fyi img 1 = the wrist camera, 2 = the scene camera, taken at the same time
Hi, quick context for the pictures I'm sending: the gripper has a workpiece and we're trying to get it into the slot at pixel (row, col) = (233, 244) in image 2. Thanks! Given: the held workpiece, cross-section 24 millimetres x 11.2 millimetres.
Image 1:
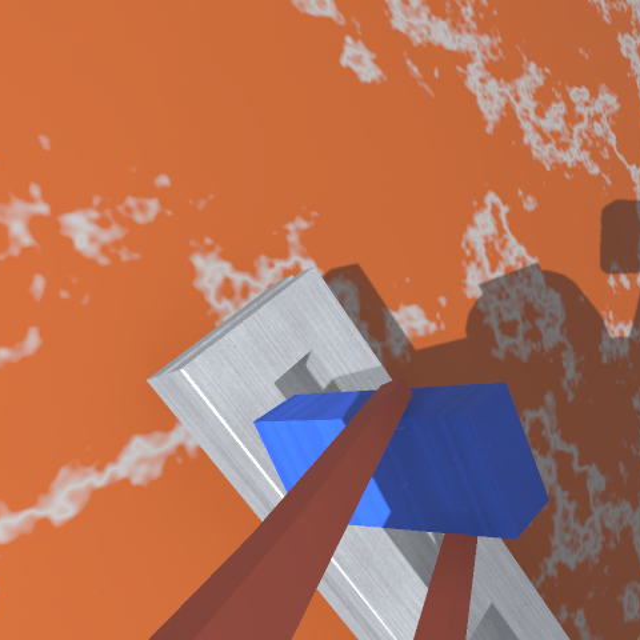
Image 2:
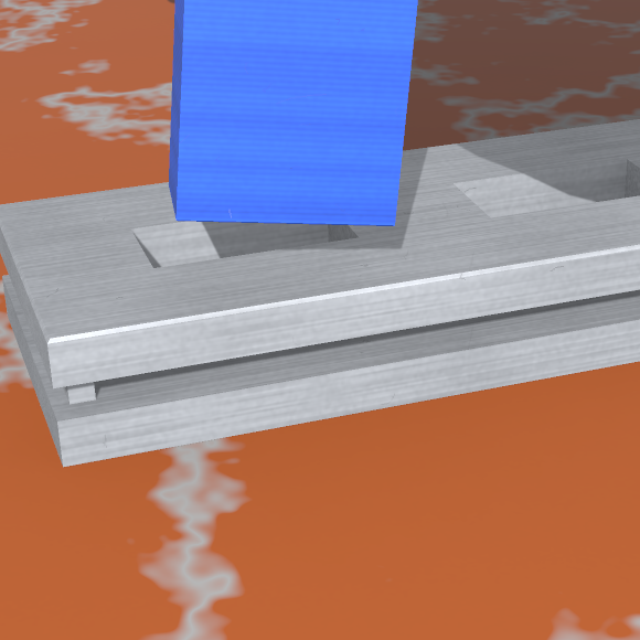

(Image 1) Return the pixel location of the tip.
(296, 457)
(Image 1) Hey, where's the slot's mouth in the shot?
(324, 408)
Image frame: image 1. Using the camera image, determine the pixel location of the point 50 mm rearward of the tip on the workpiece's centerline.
(475, 459)
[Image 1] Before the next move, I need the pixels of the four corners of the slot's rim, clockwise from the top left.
(273, 382), (311, 349), (370, 432), (337, 468)
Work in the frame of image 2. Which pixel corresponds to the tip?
(280, 206)
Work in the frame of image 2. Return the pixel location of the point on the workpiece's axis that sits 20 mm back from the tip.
(292, 28)
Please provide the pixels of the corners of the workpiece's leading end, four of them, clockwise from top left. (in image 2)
(168, 186), (376, 192), (394, 226), (176, 221)
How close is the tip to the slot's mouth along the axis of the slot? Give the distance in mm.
10.5 mm
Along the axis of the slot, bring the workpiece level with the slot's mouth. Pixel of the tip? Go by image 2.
(284, 291)
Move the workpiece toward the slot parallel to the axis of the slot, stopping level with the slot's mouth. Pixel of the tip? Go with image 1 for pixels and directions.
(269, 460)
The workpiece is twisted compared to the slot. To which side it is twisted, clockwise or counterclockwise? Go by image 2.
Clockwise
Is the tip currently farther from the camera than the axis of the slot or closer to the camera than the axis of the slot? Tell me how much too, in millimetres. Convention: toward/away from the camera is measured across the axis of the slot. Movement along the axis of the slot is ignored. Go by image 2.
Closer, 17.9 mm
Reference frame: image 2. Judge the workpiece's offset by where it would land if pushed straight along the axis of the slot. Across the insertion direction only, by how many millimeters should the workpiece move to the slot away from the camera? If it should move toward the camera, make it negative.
+17.9 mm
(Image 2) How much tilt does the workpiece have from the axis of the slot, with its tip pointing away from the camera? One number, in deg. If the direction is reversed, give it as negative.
-1.6
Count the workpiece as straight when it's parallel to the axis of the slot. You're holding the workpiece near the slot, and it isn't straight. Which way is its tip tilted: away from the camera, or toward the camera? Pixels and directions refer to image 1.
toward
